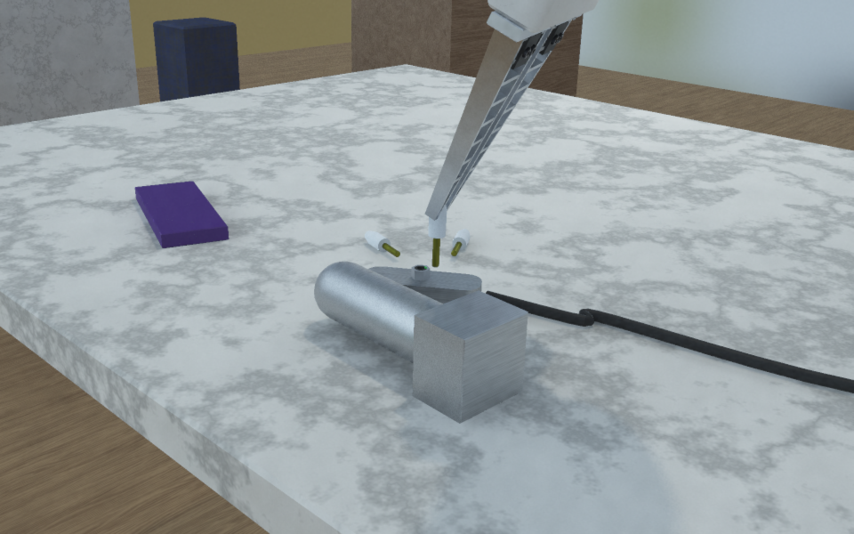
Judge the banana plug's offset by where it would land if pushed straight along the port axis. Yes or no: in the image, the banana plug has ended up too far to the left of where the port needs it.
No
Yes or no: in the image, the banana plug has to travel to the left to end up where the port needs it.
Yes
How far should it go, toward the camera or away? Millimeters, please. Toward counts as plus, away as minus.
-3 mm
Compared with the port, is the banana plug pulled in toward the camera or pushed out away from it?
Pulled in
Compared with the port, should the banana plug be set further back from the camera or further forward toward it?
Further back
